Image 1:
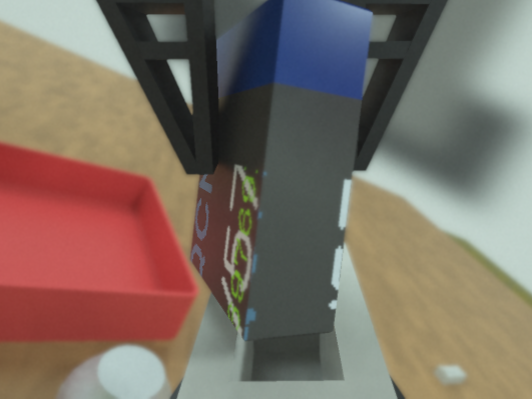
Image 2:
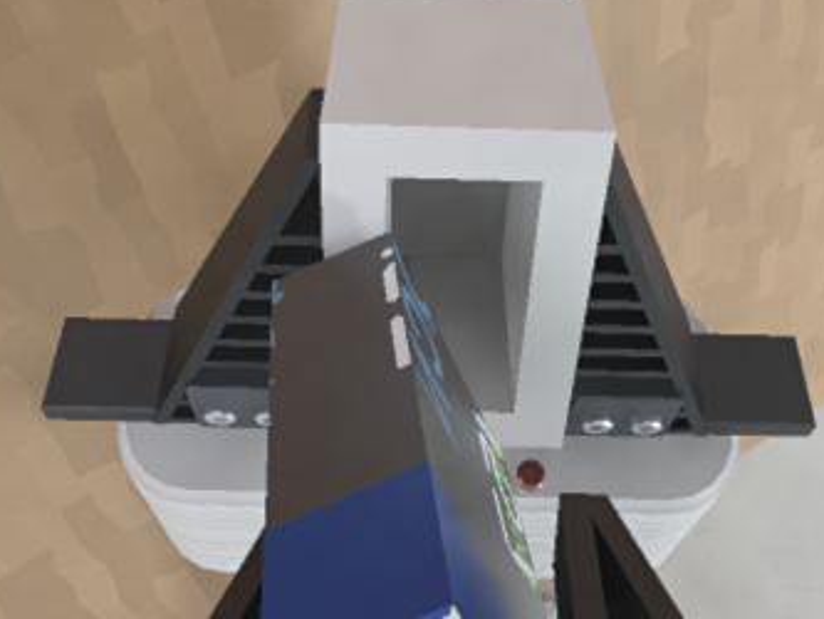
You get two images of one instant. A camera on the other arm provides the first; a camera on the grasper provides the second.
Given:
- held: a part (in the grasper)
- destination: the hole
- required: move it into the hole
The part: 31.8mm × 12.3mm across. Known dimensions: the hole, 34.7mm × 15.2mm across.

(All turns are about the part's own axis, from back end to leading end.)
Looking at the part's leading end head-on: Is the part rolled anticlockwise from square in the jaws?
no
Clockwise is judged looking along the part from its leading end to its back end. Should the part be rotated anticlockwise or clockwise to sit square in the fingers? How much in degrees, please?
22 deg anticlockwise
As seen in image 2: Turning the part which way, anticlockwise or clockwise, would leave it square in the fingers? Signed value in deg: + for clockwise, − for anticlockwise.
22
